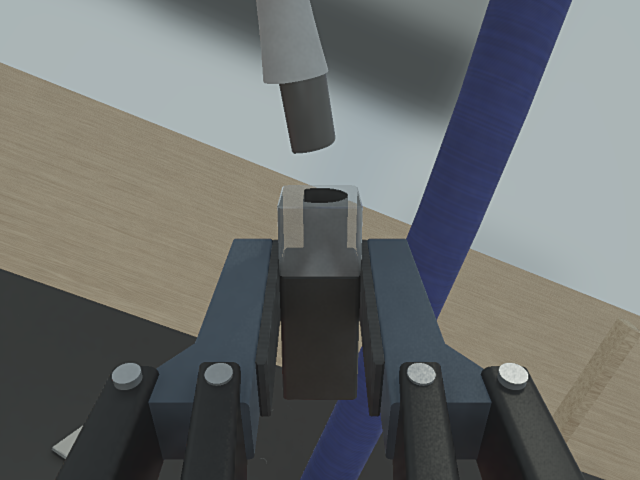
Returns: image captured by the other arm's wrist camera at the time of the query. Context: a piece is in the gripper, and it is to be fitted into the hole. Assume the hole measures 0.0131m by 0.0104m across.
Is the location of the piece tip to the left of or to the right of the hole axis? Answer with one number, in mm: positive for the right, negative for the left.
-3
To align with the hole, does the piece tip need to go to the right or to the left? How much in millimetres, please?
right, 3 mm
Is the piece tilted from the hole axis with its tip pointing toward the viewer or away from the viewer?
away
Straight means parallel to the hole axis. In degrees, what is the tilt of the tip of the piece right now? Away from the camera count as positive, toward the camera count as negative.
+6°
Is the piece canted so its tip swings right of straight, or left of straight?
Right
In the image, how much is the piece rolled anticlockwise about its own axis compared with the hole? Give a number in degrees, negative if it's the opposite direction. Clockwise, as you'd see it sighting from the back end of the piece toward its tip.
3
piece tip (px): (307, 144)
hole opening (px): (319, 195)
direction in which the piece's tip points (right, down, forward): [0.16, 0.88, 0.44]
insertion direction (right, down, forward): [0.00, 0.94, 0.35]
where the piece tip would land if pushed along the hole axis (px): (308, 194)
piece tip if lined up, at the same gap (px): (319, 144)
